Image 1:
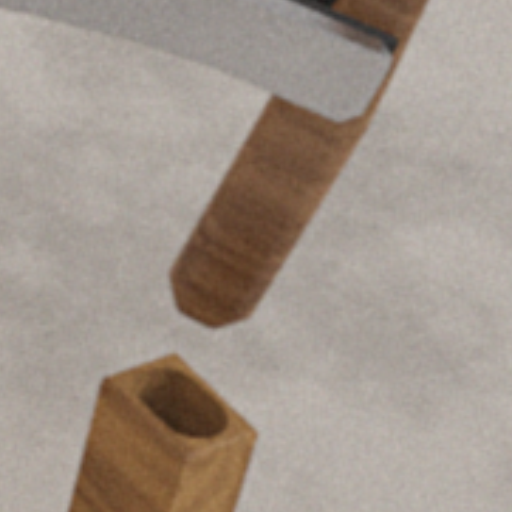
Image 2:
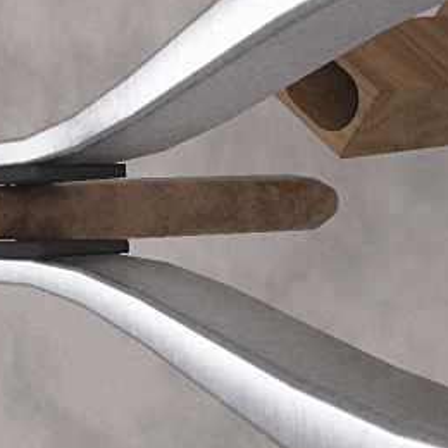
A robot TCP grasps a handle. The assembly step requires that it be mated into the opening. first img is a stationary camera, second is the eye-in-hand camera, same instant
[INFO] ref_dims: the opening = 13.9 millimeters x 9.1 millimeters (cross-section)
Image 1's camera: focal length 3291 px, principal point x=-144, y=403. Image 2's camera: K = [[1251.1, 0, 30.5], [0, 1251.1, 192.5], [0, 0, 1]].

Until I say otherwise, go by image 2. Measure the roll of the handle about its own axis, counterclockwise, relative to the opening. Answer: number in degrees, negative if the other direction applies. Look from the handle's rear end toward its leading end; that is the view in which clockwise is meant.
36
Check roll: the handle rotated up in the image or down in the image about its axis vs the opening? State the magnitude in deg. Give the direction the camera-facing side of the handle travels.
36° up
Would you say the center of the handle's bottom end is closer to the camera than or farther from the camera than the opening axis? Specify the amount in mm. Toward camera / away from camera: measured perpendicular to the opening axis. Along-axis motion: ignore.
0 mm
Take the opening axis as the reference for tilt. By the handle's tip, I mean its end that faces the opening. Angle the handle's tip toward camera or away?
away
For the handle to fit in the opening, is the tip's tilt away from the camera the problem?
No
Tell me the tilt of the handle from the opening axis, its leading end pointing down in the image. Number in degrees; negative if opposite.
5
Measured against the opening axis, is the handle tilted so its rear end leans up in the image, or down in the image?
up
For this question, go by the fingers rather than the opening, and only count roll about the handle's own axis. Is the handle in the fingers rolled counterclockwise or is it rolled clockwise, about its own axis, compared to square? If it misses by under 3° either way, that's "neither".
clockwise
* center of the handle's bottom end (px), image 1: x=199, y=311
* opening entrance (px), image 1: x=180, y=402
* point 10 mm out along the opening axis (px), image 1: x=197, y=341
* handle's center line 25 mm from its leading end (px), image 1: x=280, y=177
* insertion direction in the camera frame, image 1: [-0.15, 0.75, 0.65]
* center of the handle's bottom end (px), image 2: x=321, y=201
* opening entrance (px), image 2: x=320, y=88
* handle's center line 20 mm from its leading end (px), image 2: x=202, y=205
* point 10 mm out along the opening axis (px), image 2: x=273, y=91
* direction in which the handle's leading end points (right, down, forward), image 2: [0.89, -0.03, 0.45]
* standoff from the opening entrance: 3 mm
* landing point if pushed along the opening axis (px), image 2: x=333, y=199
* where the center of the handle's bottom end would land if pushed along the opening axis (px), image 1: x=195, y=326
